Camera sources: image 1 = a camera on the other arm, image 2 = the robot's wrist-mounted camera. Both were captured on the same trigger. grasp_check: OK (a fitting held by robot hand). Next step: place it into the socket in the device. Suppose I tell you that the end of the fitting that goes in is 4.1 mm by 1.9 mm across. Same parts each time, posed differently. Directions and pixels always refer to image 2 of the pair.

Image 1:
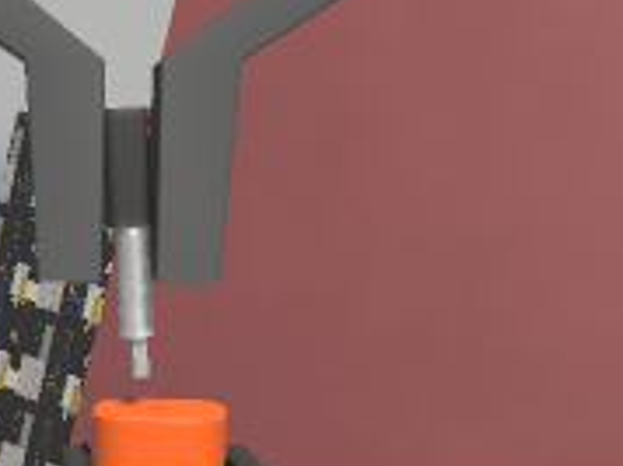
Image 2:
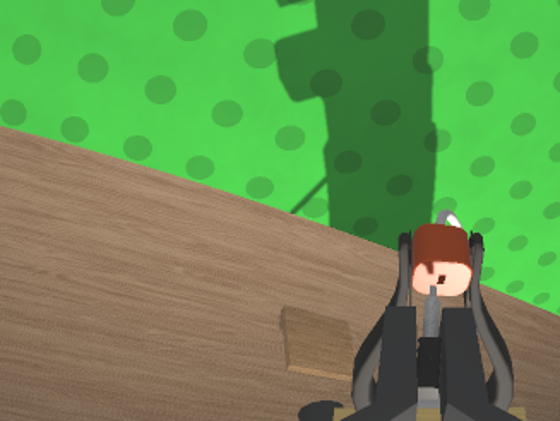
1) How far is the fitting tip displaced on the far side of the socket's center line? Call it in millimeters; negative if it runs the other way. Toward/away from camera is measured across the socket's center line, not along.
-0.5
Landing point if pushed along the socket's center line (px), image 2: (432, 278)
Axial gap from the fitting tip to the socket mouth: 4.4 mm

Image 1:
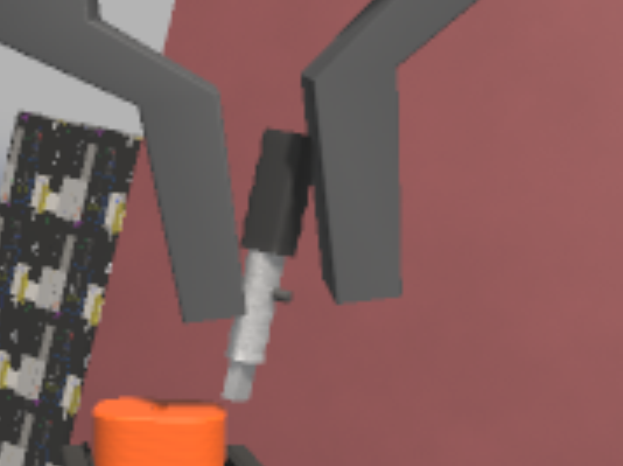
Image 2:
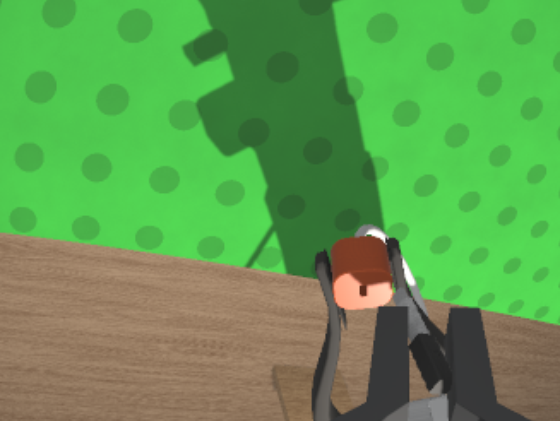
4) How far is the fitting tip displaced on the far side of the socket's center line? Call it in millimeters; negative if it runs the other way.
1.4
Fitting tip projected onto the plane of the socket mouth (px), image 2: (397, 289)
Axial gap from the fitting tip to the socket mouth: 1.6 mm

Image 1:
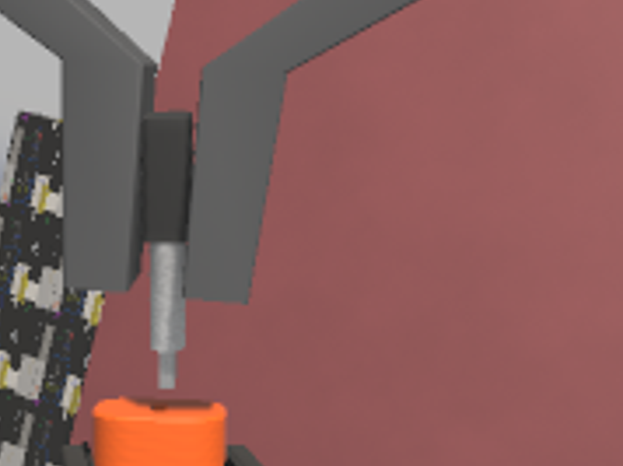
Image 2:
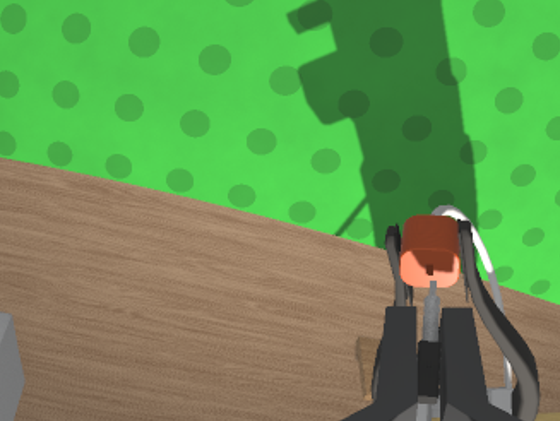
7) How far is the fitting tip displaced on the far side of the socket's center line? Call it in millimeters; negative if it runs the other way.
2.2
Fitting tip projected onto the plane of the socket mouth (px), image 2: (433, 275)
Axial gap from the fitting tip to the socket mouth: 3.8 mm
